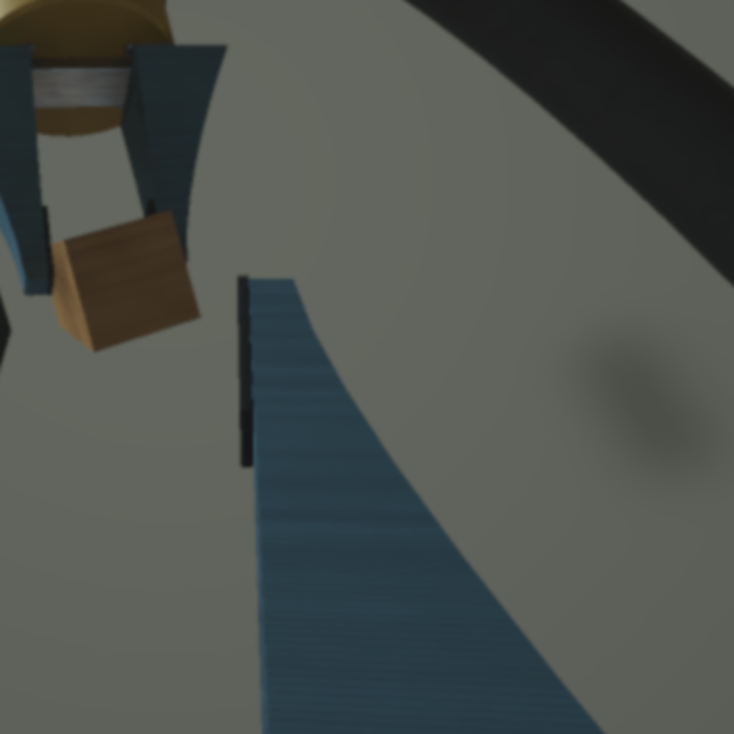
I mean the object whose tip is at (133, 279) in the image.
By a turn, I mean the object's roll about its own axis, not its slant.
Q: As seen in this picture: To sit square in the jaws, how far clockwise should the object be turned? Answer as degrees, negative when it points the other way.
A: 12
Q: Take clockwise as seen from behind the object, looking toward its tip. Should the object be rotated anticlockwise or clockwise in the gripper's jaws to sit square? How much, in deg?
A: 12 degrees anticlockwise
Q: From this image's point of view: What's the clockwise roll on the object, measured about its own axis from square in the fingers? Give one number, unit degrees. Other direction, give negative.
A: -12
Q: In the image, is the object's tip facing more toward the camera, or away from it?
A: toward
